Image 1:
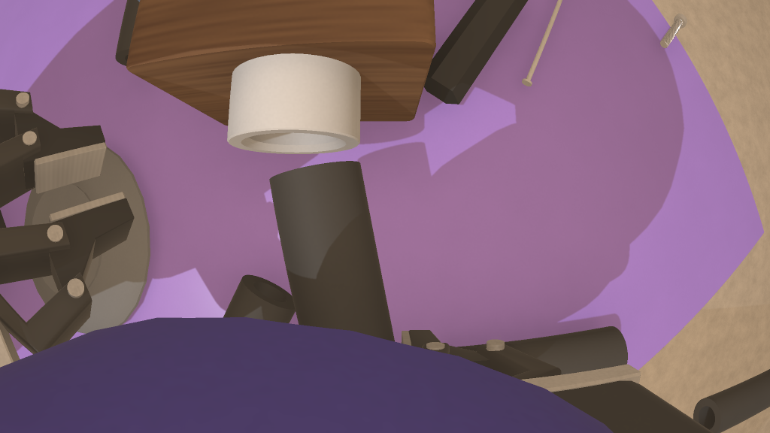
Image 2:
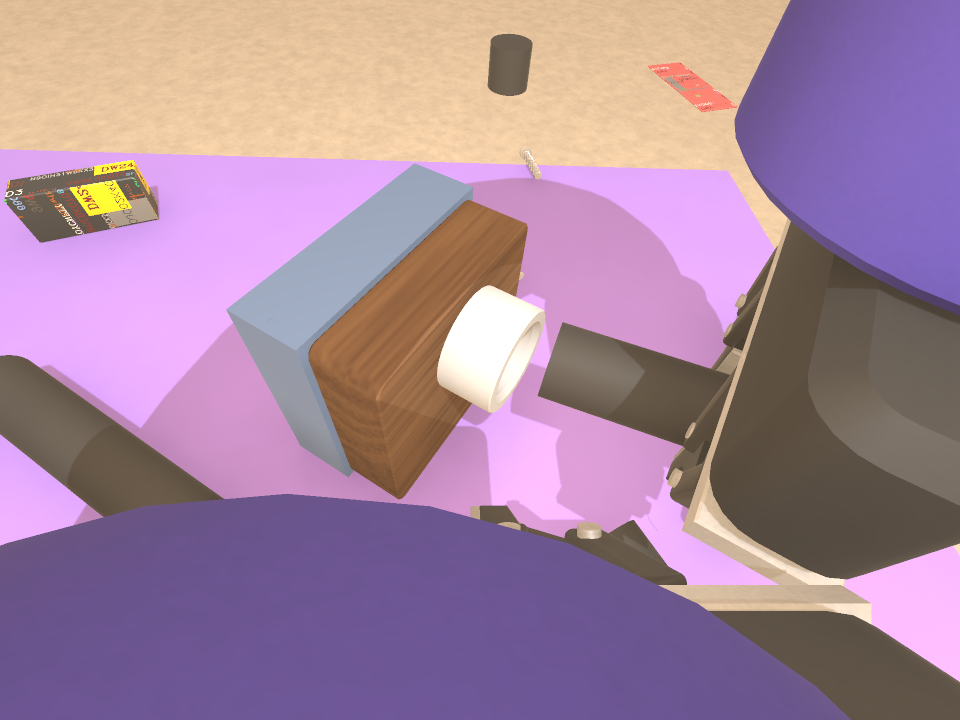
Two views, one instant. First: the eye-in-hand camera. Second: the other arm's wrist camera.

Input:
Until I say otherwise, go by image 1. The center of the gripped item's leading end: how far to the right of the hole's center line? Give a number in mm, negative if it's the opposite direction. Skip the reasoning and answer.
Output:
+5.9
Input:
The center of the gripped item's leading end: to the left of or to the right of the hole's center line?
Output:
right
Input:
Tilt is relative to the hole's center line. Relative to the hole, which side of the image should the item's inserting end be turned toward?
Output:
Right
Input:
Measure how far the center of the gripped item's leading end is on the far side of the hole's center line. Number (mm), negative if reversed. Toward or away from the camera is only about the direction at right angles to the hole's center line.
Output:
-2.0
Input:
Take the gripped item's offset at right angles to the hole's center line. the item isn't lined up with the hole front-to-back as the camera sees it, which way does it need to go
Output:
back, away from the camera
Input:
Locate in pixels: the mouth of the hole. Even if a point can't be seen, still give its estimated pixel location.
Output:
[293, 143]
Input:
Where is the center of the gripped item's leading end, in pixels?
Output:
[314, 171]
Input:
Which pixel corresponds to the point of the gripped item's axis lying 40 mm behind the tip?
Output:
[343, 318]
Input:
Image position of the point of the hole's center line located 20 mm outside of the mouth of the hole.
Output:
[292, 217]
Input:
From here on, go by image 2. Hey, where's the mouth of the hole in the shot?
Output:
[518, 362]
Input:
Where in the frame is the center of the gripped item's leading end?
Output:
[550, 359]
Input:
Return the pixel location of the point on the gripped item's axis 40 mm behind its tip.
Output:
[677, 401]
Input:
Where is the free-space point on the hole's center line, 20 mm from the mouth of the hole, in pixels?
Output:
[576, 392]
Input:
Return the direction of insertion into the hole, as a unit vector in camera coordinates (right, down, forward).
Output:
[-0.85, -0.45, 0.28]
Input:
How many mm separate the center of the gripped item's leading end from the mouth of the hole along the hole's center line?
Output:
7.9 mm
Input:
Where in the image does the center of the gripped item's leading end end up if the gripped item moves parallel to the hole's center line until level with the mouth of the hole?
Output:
[528, 348]
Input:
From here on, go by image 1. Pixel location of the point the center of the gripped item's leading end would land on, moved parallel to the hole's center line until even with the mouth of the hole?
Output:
[315, 142]
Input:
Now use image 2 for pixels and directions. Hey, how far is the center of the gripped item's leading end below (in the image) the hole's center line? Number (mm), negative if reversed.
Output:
-5.4
